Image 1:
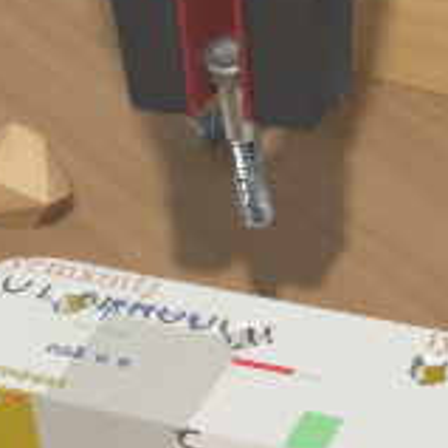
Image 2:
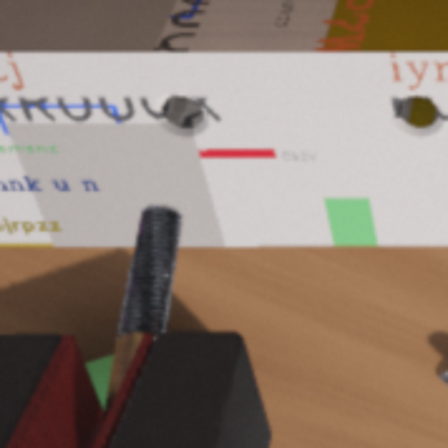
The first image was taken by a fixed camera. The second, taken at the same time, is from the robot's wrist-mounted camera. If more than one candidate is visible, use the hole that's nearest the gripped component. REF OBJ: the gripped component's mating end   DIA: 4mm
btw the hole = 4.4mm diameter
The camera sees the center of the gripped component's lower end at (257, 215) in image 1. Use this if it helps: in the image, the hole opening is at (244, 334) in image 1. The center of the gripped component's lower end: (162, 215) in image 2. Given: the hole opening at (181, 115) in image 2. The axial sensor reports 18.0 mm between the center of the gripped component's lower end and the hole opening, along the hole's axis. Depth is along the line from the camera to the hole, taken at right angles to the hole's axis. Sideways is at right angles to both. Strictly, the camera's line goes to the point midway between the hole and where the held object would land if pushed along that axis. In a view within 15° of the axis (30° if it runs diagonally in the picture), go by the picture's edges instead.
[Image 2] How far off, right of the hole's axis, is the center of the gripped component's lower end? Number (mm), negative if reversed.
1.9

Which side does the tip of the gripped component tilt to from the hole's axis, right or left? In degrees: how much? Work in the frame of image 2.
left, 9 degrees

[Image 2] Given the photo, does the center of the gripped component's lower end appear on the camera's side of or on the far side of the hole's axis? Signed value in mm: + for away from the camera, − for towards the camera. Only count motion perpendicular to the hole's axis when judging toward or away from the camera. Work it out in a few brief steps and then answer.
Image 2: tip at (162, 215), hole at (181, 115)
Image 1: tip at (257, 215), hole at (244, 334)
Let g be the gap along the axis, d the offset away from image 2's camera, and s the offset to the right in image 2
s ≈ 1.9 mm
In image 2 it looks 9.6 mm out along the axis: 0.65 g + 0.76 d - 0.01 s = 9.6
In image 1 it looks 14.2 mm out along the axis: 0.79 g - 0.33 d - 0.51 s = 14.2
Solving: g = 18.0 mm, d = -2.8 mm
=> -2.8

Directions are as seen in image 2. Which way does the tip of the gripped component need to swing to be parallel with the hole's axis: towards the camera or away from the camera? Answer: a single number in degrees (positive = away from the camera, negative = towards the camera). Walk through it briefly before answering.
Tip at (162, 215)
10 mm back along its center line: (147, 302)
If it were straight, that would be at (134, 286)
The difference has a component of 12.7 px away from the camera
At about 7.47 px/mm, that's 12.7 / 7.47 = 1.7 mm
Its rear end leans asin(1.7 / 10) = 10° that way, so its tip points towards the camera
=> 10

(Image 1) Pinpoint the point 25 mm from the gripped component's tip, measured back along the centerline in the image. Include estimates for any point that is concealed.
(230, 65)

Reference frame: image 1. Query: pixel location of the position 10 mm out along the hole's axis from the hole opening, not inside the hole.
(237, 271)

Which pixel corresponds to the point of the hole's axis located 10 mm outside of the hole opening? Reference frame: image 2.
(157, 174)

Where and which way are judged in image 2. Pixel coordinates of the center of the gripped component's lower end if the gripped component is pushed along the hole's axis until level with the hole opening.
(206, 105)

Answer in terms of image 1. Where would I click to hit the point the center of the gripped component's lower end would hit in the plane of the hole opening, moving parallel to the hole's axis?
(269, 332)

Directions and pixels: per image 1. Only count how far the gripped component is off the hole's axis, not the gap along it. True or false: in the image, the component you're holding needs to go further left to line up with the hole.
True
